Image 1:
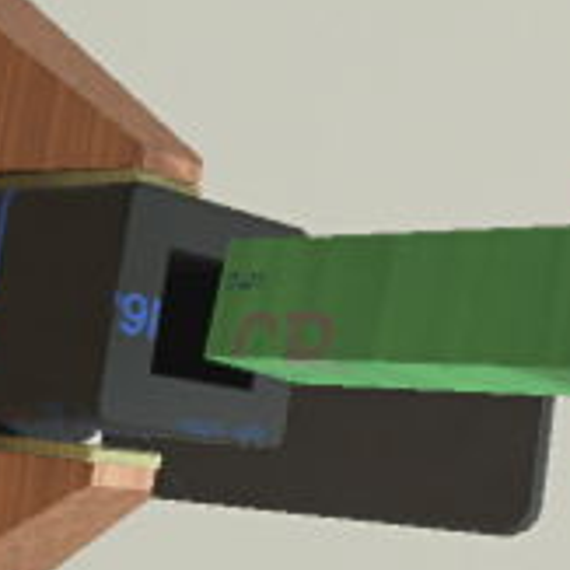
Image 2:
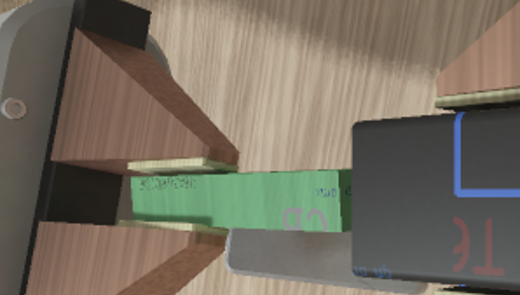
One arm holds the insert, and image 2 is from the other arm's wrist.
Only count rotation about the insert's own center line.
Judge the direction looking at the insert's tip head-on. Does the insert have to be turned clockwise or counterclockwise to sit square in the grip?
Clockwise

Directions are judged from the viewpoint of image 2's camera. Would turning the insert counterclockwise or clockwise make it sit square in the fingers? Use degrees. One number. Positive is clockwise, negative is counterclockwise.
+14

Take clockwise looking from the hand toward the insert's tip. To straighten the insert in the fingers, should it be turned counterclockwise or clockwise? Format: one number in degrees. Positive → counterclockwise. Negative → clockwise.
+14

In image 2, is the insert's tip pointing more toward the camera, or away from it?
Toward
